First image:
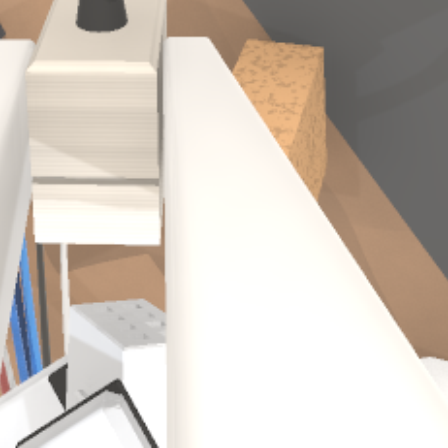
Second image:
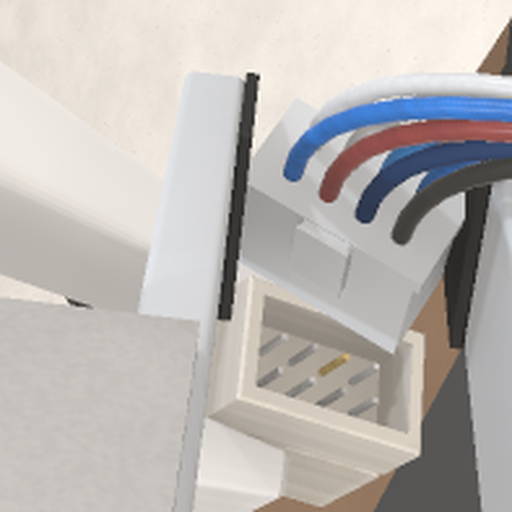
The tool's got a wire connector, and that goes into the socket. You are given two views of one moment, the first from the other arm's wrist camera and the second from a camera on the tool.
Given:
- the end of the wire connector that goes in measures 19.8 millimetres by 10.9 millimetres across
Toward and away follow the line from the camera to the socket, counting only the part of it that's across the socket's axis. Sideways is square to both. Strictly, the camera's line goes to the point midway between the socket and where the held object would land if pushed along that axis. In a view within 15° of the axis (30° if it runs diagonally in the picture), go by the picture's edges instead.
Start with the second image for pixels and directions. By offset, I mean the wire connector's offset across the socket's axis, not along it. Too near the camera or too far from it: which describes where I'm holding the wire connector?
Too near the camera.

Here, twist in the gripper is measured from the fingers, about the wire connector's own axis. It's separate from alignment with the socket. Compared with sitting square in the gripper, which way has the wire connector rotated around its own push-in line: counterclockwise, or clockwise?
It has rotated clockwise, by 26 degrees.

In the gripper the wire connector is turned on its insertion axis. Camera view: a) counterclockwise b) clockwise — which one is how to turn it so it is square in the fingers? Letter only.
a

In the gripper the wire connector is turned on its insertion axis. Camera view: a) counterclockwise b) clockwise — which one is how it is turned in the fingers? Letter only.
b

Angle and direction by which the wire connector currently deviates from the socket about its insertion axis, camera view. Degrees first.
26° clockwise

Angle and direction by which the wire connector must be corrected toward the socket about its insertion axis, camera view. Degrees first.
26° counterclockwise

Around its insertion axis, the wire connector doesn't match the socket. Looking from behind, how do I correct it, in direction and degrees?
Counter-clockwise by 26°

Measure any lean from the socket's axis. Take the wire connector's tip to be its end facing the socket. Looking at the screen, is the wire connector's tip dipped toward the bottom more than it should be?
Yes

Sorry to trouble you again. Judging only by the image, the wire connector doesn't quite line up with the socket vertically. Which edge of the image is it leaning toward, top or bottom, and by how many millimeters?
Top, 9 mm

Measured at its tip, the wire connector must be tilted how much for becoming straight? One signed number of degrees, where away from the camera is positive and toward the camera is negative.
-19°
